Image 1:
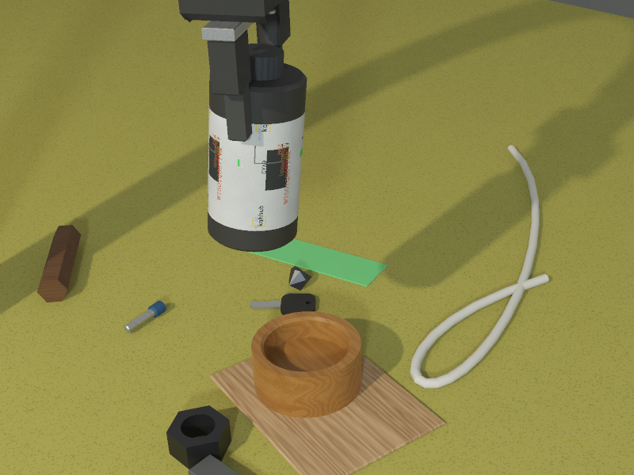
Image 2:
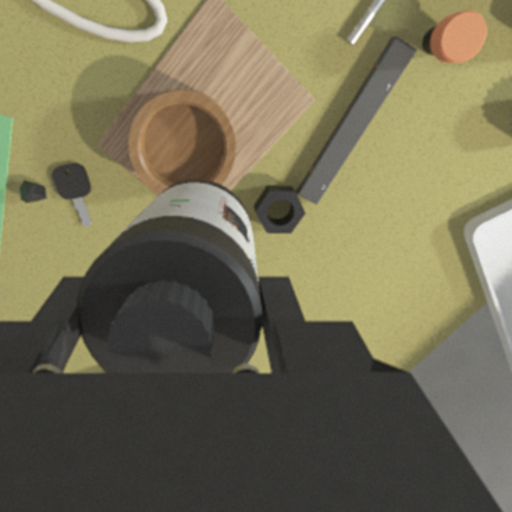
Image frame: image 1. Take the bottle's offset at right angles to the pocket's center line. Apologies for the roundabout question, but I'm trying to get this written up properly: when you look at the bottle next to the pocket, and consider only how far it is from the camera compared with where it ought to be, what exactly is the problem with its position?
It's too close to the camera
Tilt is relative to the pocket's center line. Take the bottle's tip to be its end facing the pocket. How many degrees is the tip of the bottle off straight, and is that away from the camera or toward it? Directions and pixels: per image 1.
2°, toward the camera
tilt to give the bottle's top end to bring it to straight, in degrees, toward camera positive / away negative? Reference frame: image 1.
+2°
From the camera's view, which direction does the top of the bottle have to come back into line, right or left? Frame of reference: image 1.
Left
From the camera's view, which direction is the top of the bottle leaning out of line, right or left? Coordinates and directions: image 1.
Right
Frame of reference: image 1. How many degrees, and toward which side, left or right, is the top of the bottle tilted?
6 degrees, right
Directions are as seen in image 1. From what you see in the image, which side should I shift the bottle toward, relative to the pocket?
The right
